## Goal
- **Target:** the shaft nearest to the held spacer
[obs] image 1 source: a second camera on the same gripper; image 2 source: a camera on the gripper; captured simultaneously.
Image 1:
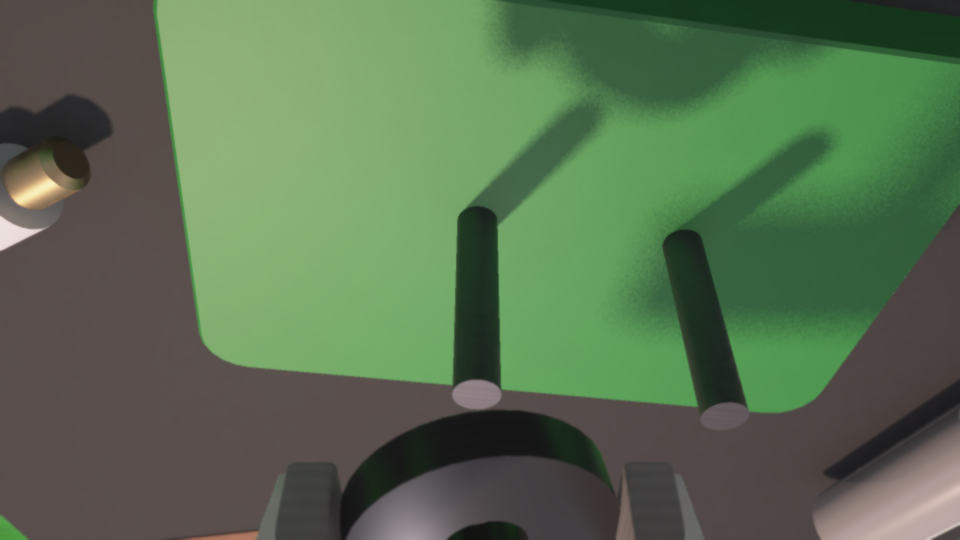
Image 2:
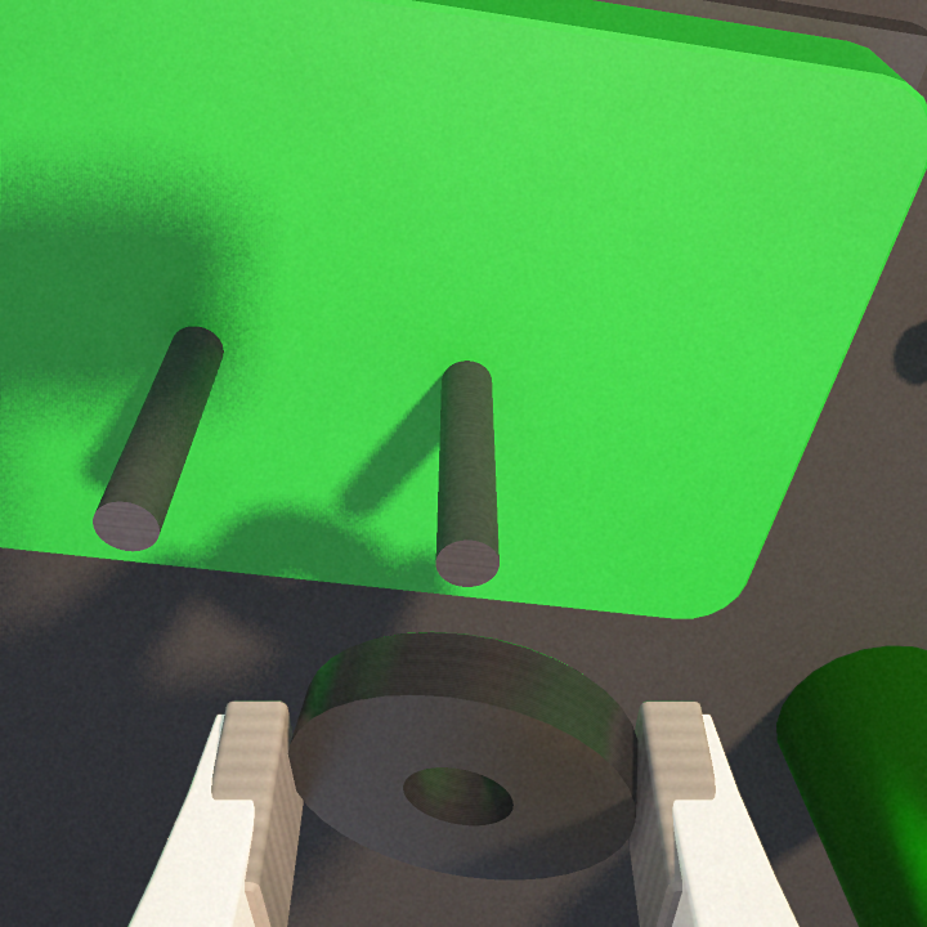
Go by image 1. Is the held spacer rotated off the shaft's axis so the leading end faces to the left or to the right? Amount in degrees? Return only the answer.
9° left
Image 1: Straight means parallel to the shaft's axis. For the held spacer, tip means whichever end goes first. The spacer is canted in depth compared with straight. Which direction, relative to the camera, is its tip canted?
Away from the camera
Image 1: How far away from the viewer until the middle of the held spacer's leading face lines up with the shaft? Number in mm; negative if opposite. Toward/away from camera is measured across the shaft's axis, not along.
5.0
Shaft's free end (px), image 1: (476, 394)
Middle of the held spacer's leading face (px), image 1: (475, 499)
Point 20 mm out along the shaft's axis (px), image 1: (476, 520)
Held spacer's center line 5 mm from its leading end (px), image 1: (481, 533)
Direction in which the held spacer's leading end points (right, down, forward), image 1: [-0.16, -0.62, 0.77]
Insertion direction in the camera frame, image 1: [0.00, -0.71, 0.70]
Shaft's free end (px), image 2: (467, 564)
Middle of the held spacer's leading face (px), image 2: (469, 734)
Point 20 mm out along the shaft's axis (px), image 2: (468, 703)
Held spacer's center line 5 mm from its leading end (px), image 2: (461, 778)
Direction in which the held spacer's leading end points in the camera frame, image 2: [0.16, -0.68, 0.71]
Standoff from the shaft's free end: 19.8 mm
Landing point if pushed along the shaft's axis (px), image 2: (468, 595)
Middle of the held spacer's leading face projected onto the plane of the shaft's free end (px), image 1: (475, 373)
